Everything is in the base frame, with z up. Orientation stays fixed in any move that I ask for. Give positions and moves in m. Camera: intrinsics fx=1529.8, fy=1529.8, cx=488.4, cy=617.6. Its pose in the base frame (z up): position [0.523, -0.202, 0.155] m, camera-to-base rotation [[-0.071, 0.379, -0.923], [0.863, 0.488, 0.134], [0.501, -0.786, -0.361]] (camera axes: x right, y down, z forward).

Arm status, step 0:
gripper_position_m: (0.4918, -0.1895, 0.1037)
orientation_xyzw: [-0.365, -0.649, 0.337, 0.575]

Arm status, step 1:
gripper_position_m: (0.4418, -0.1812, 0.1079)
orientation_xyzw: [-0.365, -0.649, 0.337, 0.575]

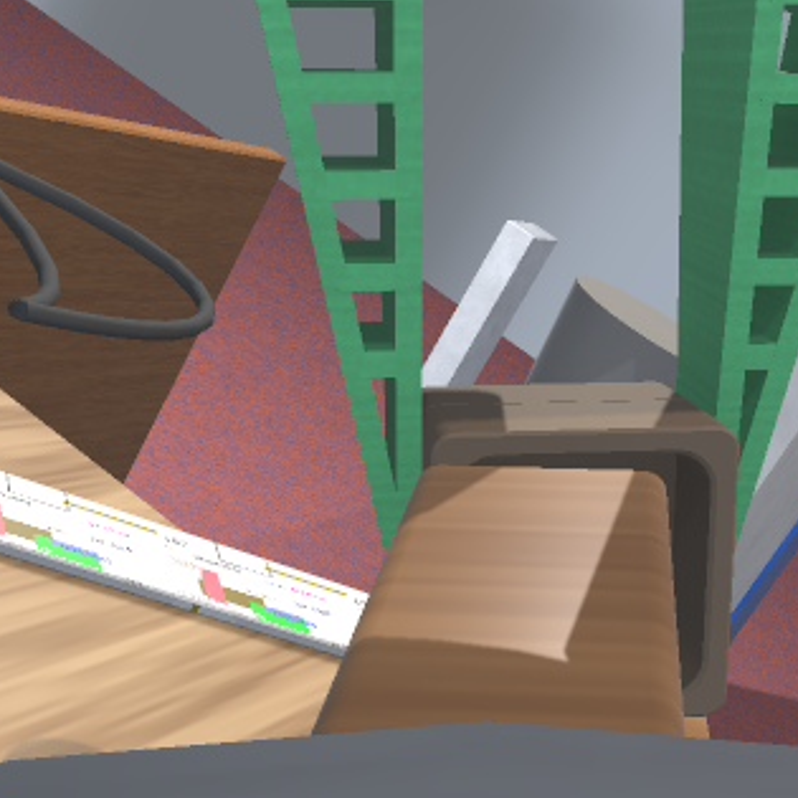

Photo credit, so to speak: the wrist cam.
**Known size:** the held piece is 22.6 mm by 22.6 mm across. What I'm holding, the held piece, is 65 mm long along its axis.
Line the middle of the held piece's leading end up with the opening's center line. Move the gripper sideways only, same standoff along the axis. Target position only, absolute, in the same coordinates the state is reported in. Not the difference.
(0.4407, -0.1734, 0.1078)
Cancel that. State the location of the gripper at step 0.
(0.4918, -0.1895, 0.1037)
